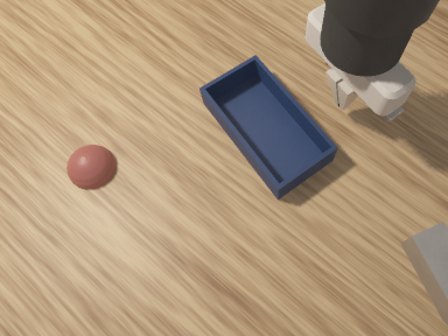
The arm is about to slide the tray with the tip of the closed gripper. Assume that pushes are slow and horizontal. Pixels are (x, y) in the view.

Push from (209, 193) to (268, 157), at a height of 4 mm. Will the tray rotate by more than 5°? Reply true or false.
true
